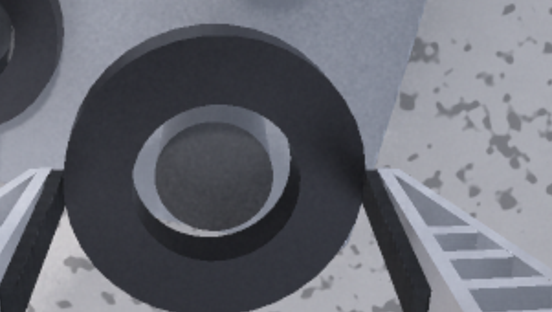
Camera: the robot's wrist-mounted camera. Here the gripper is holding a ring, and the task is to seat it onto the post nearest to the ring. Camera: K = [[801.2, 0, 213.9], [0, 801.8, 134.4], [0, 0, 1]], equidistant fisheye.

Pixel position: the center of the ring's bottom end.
(211, 165)

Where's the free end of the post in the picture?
(213, 177)

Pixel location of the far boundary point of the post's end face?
(213, 230)

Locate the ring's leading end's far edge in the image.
(211, 289)

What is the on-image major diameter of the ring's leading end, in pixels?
285

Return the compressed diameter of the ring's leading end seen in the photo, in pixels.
263

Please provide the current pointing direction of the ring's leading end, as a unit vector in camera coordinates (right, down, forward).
[-0.09, -0.33, 0.94]

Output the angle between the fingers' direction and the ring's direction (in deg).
5

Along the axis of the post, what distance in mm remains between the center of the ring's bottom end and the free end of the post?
8 mm

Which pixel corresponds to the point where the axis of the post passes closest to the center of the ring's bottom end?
(213, 197)

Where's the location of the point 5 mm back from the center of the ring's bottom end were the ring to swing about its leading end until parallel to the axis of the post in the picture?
(211, 178)

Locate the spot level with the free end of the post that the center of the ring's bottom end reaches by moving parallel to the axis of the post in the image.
(211, 147)

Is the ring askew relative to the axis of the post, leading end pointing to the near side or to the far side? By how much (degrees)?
0°

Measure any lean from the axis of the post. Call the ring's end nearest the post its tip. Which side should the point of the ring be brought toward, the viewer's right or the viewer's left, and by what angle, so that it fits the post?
The viewer's right, 5°

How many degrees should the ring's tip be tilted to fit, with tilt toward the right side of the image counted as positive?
5°

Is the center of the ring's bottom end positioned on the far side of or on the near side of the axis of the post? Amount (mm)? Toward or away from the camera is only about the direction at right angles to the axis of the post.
5 mm to the near side

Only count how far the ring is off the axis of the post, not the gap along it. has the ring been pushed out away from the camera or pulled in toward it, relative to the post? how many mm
pulled in toward the camera, 5 mm
